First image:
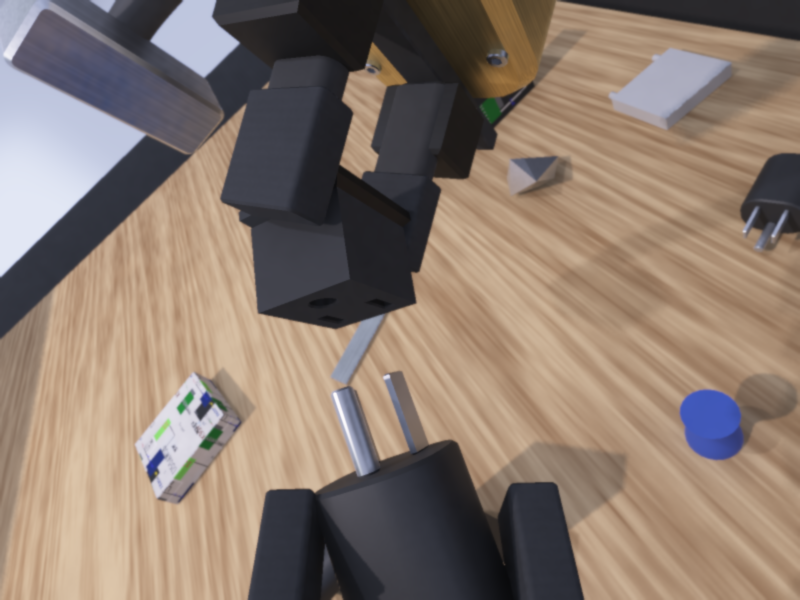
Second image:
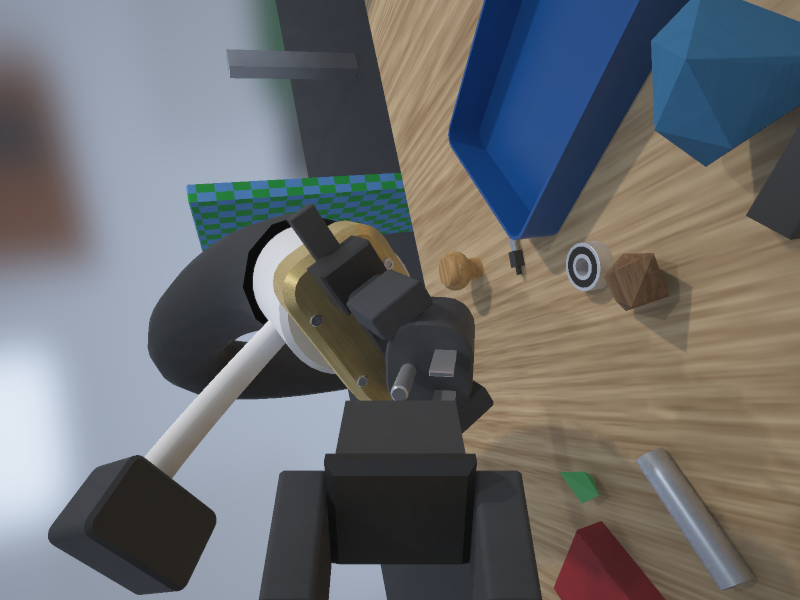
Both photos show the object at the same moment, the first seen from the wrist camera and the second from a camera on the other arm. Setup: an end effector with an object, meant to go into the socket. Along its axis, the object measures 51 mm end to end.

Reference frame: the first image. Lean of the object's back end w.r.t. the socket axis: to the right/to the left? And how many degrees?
Right, 11°
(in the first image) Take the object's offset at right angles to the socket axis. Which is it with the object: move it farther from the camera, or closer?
Move it closer to the camera, 6.0 mm.
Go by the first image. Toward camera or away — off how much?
6.0 mm away from the camera.
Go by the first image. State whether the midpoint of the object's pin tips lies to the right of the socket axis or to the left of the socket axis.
Right
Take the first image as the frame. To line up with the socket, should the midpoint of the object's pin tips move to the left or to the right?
Left
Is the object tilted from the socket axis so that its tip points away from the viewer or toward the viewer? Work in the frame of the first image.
Toward
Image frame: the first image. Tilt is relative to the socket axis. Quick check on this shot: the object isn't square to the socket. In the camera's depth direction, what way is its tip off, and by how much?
Toward the camera, 4°
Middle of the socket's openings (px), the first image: [341, 308]
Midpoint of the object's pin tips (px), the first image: [356, 385]
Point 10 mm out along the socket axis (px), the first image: [347, 355]
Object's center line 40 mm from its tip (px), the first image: [424, 580]
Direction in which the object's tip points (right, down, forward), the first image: [-0.35, -0.92, 0.18]
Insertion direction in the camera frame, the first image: [-0.16, -0.95, 0.27]
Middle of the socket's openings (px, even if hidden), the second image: [400, 441]
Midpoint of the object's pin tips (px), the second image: [421, 396]
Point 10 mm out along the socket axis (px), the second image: [400, 416]
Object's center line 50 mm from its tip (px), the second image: [438, 337]
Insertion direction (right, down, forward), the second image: [0.00, 0.38, -0.93]
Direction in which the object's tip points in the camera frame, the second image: [-0.16, 0.25, -0.95]
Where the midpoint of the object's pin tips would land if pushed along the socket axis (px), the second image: [423, 431]
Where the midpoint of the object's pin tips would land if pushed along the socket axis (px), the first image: [346, 315]
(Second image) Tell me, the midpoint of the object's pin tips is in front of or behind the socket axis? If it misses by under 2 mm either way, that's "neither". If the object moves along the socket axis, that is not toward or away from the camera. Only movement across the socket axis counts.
In front
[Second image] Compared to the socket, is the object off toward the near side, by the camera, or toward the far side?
Toward the near side, 2.5 mm.
